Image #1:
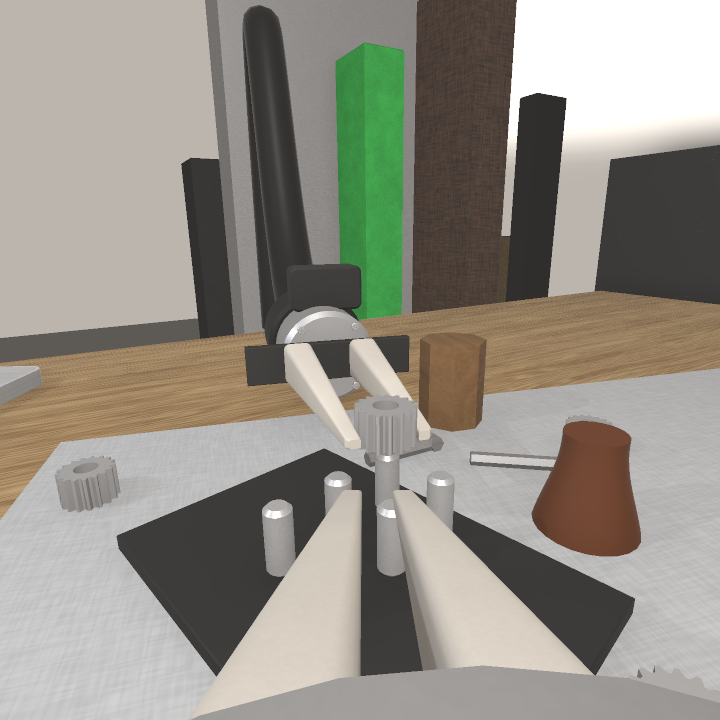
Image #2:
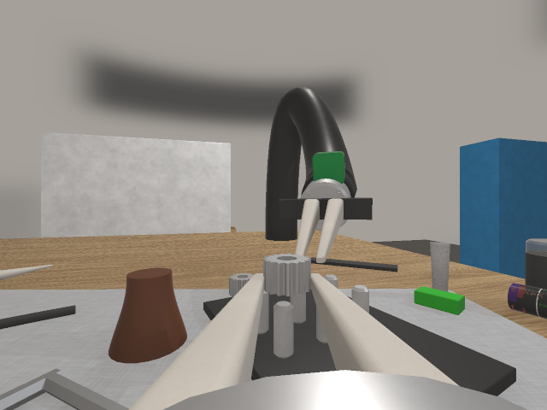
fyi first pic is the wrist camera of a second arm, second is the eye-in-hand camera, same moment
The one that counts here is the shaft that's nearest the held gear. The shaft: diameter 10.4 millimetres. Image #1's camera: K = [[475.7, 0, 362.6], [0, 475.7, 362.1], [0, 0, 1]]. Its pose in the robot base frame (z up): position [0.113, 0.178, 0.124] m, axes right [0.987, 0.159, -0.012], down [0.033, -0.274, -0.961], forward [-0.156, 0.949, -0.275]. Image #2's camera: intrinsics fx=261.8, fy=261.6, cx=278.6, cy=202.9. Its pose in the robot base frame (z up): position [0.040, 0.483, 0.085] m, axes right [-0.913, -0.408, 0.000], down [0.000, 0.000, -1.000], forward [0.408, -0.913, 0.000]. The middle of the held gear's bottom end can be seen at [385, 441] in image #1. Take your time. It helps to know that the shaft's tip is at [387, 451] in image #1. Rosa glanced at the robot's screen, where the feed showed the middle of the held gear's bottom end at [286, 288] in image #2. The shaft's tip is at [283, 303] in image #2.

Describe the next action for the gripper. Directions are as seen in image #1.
Move the held gear 0.7 mm to the right and 4.2 mm away from the viewer. Then guide it straight on.
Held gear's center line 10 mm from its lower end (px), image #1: [385, 418]
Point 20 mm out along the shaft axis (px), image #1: [387, 407]
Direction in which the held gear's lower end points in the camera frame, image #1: [0.01, 0.96, 0.28]
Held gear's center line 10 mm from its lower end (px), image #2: [286, 269]
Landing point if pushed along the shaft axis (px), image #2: [286, 300]
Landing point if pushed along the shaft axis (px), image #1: [385, 456]
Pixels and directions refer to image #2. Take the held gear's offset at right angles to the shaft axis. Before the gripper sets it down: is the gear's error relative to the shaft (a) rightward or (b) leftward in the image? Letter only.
a
